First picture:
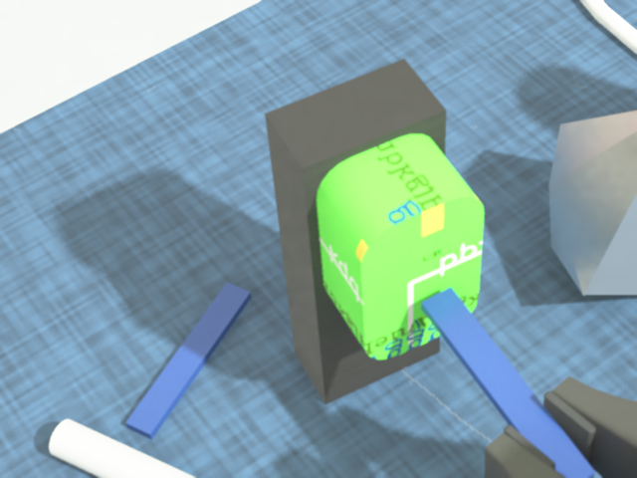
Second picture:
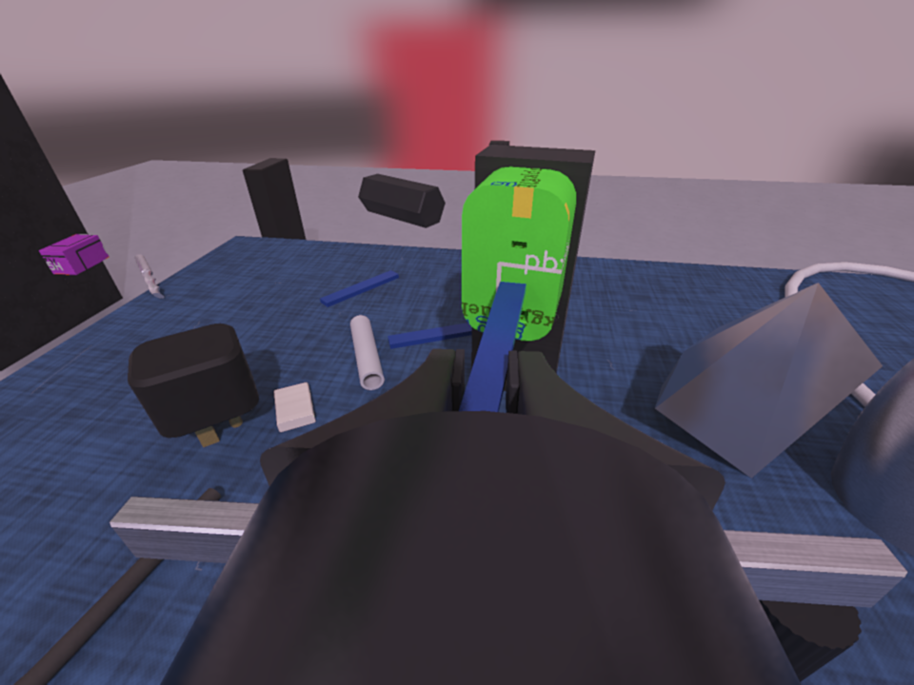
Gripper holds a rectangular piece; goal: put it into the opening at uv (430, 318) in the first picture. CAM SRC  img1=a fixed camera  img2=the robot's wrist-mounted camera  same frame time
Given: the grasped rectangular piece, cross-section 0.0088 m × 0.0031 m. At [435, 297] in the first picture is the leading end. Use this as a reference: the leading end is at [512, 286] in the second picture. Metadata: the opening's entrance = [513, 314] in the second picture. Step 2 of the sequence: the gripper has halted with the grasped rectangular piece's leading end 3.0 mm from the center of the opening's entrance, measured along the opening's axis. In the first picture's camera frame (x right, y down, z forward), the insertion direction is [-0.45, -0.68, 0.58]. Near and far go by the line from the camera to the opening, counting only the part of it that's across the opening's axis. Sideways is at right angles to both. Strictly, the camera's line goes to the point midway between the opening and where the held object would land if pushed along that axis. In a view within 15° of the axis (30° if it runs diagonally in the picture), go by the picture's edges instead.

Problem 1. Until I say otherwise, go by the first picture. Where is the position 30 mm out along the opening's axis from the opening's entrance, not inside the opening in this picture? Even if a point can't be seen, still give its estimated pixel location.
[491, 404]
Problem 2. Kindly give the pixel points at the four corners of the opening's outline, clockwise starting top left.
[413, 321], [447, 305], [447, 315], [413, 330]
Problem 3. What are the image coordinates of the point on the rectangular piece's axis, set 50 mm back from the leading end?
[556, 454]
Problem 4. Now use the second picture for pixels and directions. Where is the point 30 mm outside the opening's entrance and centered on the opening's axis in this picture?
[491, 364]
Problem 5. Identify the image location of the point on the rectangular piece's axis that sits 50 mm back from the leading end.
[483, 396]
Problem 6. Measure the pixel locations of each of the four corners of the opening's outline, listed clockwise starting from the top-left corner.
[499, 307], [527, 311], [526, 322], [499, 317]
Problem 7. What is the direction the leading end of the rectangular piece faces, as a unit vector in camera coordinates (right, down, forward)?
[0.24, -0.64, 0.72]
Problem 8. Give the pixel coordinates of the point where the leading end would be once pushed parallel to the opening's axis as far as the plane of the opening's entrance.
[514, 282]
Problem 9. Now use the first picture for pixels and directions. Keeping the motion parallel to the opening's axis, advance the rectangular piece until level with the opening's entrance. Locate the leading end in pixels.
[430, 289]
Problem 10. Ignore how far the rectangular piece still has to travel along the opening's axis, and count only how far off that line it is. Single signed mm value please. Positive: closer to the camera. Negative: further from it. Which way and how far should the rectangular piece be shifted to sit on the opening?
-12.1
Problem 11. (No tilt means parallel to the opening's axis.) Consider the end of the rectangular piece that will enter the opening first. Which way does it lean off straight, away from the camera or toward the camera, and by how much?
Toward the camera, 7°
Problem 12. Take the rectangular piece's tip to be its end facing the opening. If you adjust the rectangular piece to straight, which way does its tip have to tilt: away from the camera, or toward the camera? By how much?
Away from the camera, 7 degrees
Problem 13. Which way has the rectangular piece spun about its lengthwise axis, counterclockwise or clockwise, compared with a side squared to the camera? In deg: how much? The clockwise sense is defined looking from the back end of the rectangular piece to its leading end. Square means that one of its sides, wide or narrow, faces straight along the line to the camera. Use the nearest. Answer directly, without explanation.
clockwise, 21°
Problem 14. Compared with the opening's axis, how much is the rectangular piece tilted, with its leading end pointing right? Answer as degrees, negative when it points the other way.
-2
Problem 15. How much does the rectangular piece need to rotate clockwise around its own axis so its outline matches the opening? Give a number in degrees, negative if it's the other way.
1
